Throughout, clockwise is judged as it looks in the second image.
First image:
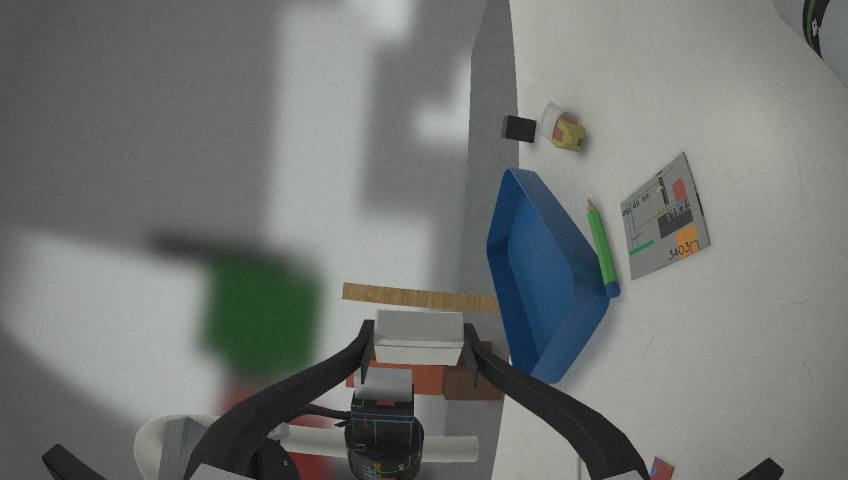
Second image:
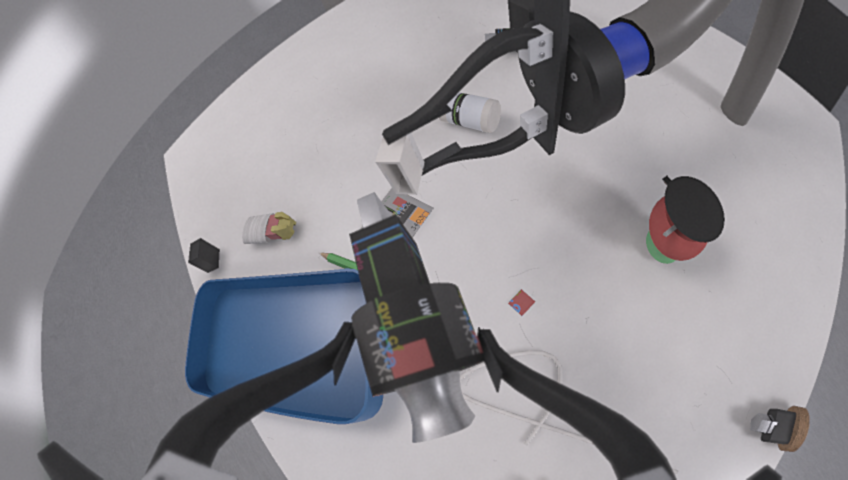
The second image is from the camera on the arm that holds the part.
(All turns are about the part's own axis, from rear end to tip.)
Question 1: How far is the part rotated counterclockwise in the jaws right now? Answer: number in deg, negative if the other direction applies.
+18
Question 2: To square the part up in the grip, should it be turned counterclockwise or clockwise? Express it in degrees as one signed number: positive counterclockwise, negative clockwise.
-18
